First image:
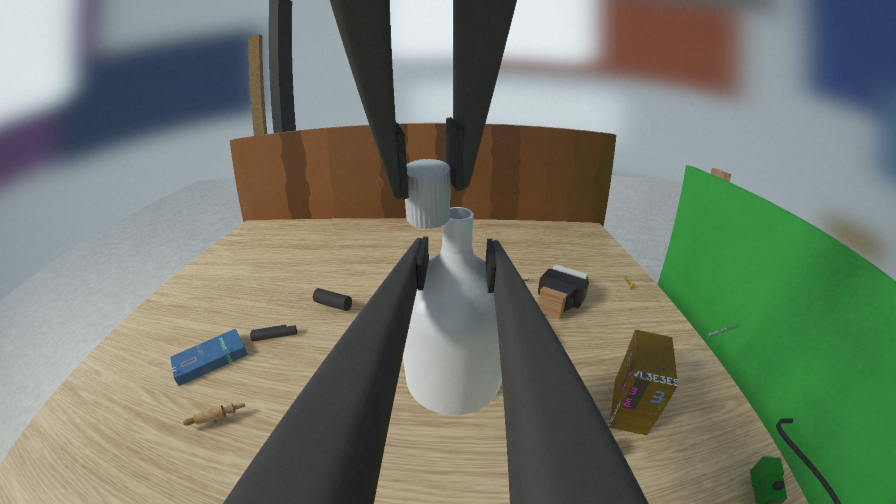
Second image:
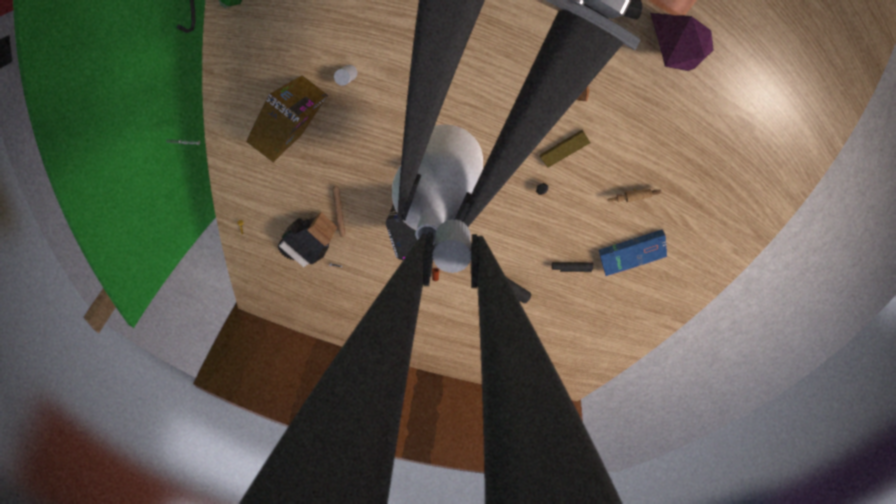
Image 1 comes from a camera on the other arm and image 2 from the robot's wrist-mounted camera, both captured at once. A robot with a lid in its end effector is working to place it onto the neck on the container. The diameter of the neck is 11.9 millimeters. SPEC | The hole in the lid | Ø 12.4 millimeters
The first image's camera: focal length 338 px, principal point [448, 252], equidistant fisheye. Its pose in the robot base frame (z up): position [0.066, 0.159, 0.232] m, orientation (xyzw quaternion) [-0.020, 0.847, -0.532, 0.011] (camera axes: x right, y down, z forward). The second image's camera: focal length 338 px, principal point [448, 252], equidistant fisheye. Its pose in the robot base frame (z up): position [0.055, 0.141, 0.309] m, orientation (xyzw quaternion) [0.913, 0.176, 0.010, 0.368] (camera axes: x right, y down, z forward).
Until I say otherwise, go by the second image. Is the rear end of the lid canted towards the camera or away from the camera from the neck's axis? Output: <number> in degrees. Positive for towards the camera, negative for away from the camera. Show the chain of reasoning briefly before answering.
If it were straight, the lid would be seen about 34° from end-on
It's seen about 27° from end-on
Its rear end leans 34 - 27 = 7° towards the camera, so its leading end points away from the camera
Final answer: 7
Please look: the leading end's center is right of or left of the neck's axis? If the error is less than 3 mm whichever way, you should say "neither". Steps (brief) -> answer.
Leading end at [453, 235], neck at [427, 235]
Gap along the axis ≈ 1.0 mm
Pushed straight on, it lands at [453, 233]
Its miss has a component of 24.8 px right
Scale that way ≈ 2.14 px/mm
Offset = 24.8 / 2.14 = 11.6 mm
Final answer: Right
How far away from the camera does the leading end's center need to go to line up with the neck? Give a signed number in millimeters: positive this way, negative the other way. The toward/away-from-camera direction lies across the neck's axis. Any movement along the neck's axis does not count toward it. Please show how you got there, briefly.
The second image: leading end at [453, 235], neck at [427, 235]
The first image: leading end at [428, 216], neck at [457, 213]
Let g be the gap along the axis, d the offset away from the second image's camera, and s the offset to the right in the second image
s ≈ 11.6 mm
In the second image it looks -2.7 mm out along the axis: 0.57 g + 0.82 d - 0.05 s = -2.7
In the first image it looks -1.4 mm out along the axis: 0.9 g + 0.43 d - 0.08 s = -1.4
Solving: g = 1.1 mm, d = -3.3 mm
Final answer: 3.3
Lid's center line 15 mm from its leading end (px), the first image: [426, 179]
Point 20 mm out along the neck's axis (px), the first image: [458, 163]
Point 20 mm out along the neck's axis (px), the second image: [421, 261]
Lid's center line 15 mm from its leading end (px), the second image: [452, 251]
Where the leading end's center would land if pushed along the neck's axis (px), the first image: [428, 218]
